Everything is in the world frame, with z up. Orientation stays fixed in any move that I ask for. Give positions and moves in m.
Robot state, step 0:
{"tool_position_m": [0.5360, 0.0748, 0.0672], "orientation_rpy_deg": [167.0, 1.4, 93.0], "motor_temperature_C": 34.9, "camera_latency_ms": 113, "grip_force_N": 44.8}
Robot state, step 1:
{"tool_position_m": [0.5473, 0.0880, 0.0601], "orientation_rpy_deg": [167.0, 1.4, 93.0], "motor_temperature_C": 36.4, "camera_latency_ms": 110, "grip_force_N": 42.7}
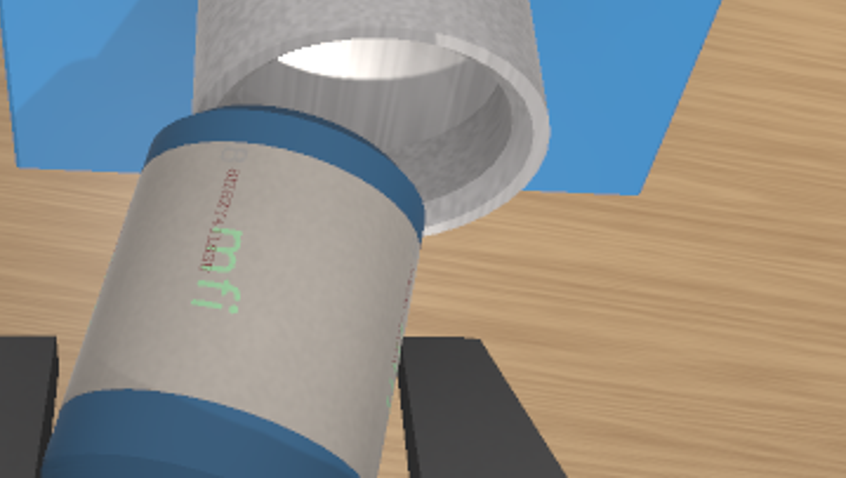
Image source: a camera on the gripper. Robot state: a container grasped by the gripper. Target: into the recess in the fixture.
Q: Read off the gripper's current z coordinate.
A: 0.0601 m

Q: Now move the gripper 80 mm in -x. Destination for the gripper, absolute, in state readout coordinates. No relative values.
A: [0.4673, 0.0880, 0.0601]

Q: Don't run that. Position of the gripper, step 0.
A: [0.5360, 0.0748, 0.0672]
